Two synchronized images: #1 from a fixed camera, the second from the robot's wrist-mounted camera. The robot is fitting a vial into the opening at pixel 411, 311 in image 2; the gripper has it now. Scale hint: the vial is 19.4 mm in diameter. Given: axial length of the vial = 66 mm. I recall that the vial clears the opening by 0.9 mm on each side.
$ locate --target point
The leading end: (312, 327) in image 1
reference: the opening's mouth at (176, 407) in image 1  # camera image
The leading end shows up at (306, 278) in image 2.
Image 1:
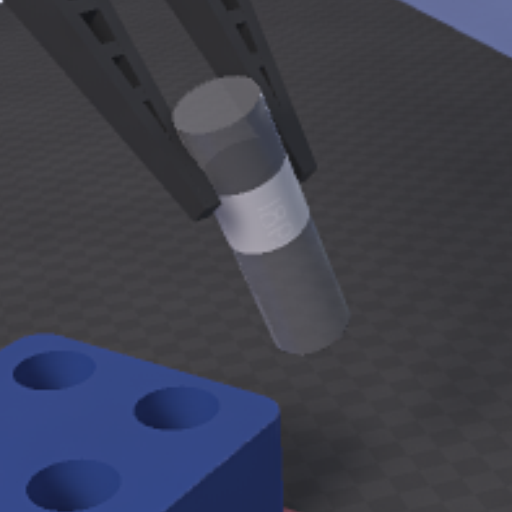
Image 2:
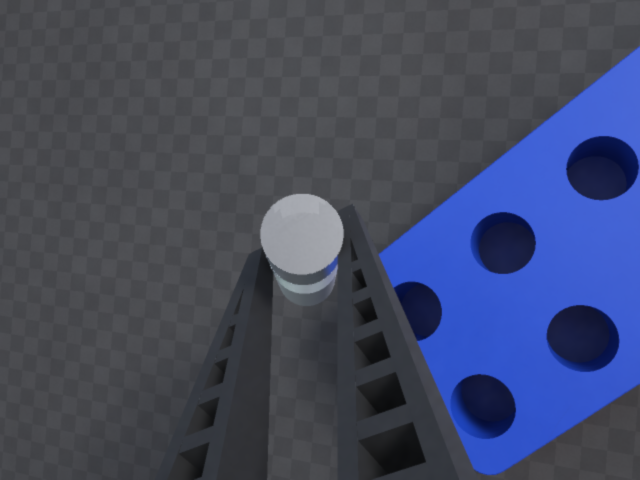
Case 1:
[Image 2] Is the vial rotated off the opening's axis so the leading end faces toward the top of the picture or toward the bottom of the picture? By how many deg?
Down, 7 deg
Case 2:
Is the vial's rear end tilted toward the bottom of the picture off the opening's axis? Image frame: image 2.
No
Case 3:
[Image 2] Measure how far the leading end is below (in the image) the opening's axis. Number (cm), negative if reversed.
-1.1
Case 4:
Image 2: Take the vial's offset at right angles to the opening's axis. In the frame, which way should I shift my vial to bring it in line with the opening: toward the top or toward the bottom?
bottom
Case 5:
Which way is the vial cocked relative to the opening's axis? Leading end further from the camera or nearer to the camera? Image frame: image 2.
Further
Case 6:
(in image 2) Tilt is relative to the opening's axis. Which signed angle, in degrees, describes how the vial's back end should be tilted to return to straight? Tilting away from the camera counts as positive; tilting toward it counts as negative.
+21°
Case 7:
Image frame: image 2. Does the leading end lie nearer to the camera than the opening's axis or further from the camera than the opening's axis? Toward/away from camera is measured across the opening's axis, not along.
Further
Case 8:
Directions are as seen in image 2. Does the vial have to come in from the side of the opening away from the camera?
Yes
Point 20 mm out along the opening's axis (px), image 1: (171, 335)
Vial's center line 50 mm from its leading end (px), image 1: (242, 164)
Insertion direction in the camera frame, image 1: [0.01, 0.87, 0.50]
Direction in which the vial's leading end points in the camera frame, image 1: [0.29, 0.67, 0.68]
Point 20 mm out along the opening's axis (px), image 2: (398, 312)
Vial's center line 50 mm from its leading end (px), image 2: (303, 247)
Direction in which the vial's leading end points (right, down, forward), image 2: [0.00, 0.22, 0.97]
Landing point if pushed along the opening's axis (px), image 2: (327, 279)
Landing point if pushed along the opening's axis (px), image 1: (314, 402)
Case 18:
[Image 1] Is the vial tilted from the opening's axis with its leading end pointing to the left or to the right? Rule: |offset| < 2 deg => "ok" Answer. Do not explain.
Right
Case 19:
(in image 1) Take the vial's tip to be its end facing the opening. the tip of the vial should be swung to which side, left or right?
left
